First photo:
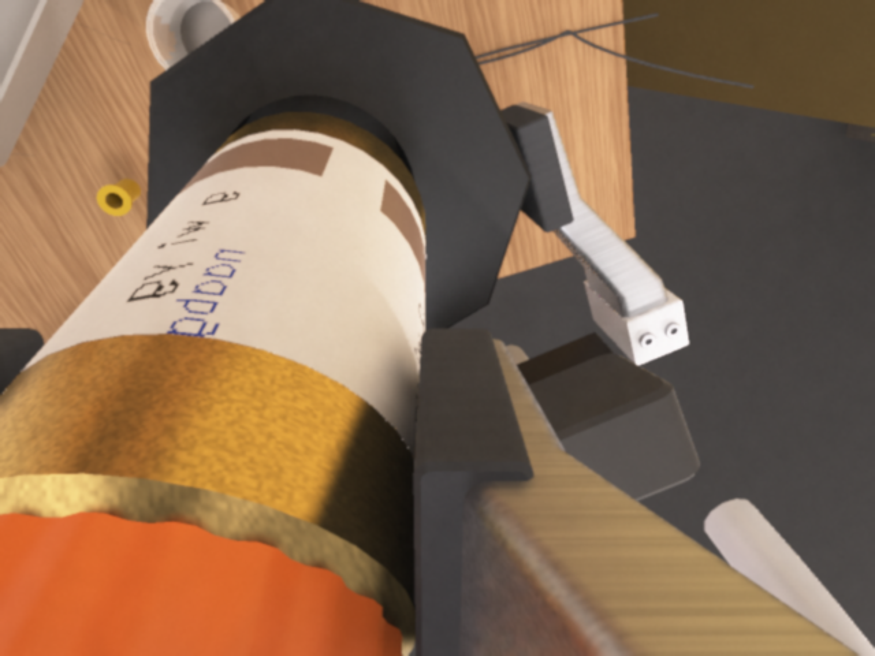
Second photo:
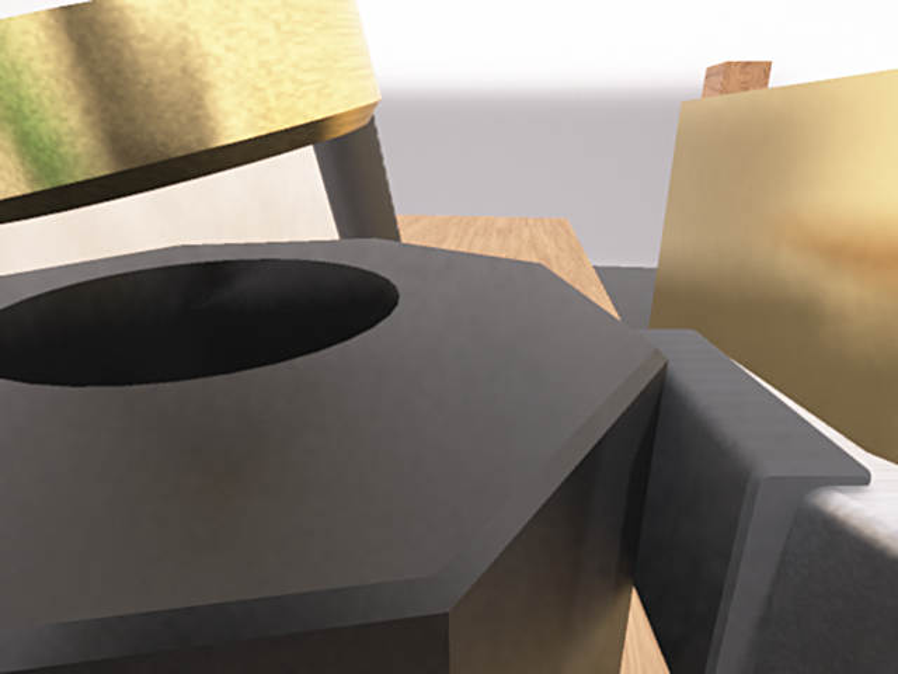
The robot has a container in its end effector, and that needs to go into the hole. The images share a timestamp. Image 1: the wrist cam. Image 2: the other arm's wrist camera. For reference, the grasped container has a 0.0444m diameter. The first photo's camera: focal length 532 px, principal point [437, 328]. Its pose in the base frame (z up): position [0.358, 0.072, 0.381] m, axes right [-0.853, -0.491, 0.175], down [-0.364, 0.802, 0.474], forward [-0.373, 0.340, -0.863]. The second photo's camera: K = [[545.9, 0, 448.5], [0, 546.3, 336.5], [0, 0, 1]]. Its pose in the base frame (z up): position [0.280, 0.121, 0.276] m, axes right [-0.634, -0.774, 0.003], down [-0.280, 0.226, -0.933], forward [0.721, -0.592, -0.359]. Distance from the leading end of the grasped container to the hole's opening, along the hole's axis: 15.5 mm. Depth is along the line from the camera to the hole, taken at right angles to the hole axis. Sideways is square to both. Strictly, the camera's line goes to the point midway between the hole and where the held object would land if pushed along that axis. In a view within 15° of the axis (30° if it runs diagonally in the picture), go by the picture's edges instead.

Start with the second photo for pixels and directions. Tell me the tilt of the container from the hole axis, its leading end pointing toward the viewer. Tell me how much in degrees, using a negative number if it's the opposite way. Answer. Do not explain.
0.0
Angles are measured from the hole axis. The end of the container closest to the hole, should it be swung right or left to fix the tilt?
It should be swung left.
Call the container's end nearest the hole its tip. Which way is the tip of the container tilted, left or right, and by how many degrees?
Right, 13.2 degrees
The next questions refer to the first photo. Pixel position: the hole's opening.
[319, 201]
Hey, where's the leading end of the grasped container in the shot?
[318, 220]
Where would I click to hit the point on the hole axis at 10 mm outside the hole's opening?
[318, 214]
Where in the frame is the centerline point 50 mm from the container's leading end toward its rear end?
[254, 394]
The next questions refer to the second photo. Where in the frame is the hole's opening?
[207, 301]
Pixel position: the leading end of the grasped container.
[188, 165]
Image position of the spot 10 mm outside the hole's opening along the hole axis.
[193, 216]
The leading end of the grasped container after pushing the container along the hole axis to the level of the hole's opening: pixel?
[211, 301]
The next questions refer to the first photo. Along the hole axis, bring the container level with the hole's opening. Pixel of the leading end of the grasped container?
[319, 200]
